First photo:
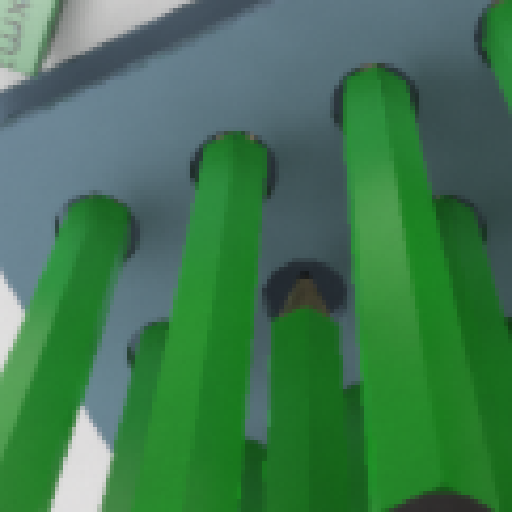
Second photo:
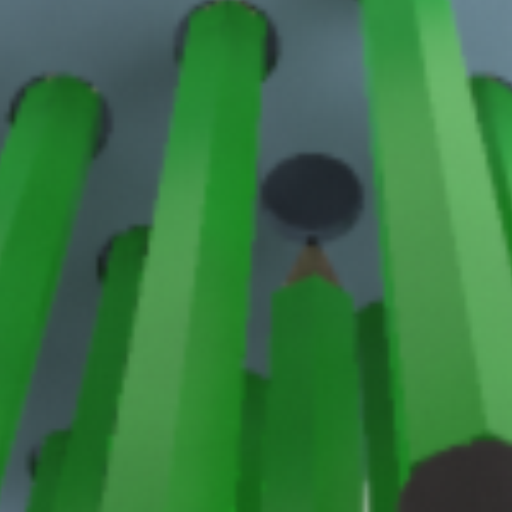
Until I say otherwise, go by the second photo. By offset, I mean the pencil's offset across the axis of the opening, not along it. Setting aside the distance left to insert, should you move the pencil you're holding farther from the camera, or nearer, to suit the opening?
Nearer

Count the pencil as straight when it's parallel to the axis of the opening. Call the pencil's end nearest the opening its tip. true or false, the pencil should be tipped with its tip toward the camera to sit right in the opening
true

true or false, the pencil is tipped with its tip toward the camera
false

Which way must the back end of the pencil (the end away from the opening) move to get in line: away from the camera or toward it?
Away from the camera
